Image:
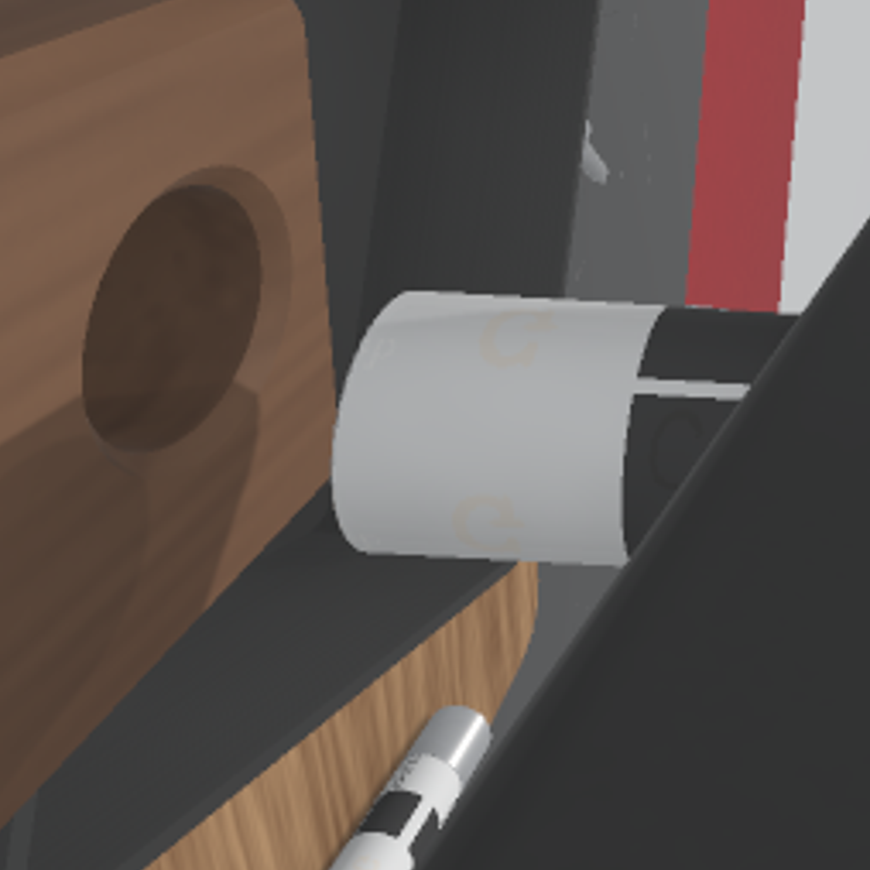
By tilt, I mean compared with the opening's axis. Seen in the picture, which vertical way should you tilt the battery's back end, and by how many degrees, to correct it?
Down, 3°
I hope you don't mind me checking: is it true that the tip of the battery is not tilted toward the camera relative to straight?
No
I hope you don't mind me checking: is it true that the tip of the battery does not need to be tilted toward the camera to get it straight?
Yes
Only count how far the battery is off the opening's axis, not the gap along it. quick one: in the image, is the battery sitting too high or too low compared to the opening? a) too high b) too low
b
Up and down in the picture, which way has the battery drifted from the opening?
Down
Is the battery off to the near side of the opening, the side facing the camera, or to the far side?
far
